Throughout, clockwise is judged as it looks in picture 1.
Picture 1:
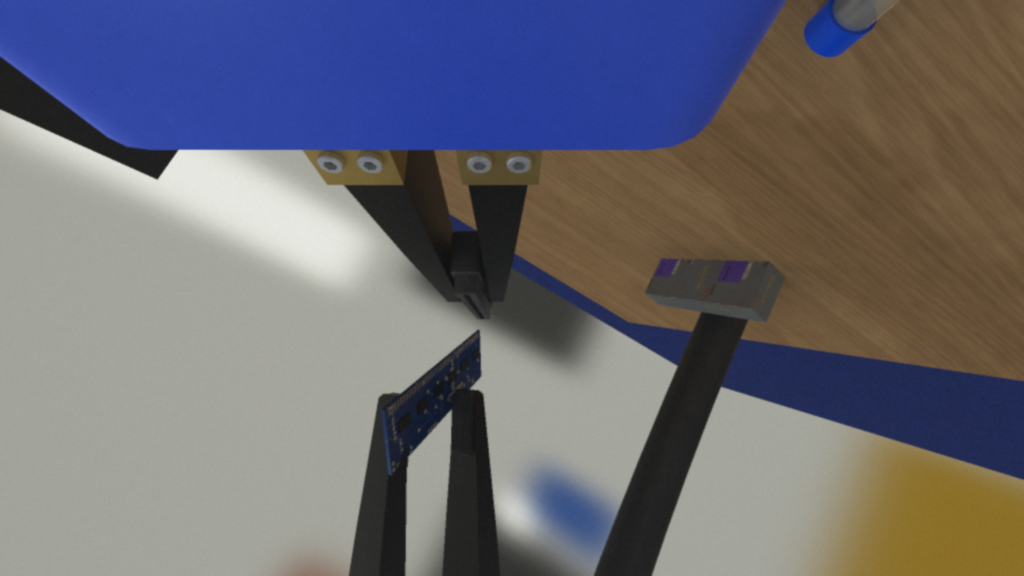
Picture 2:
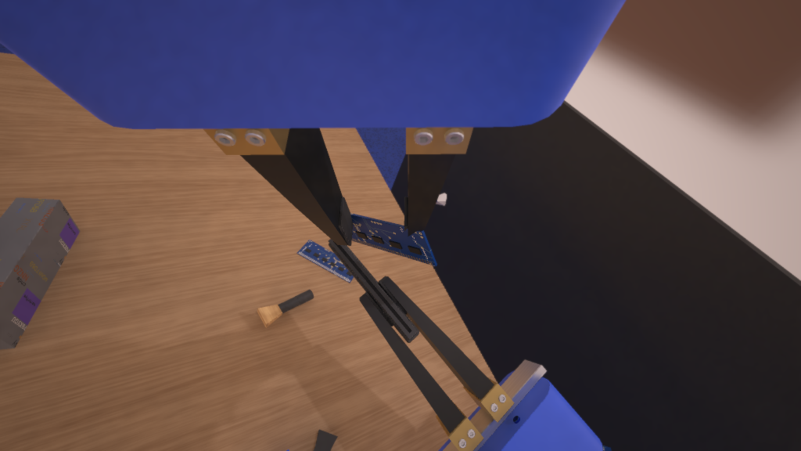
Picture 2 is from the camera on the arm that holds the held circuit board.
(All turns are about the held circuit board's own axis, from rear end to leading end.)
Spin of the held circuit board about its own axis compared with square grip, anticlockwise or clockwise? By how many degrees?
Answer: 31 degrees anticlockwise
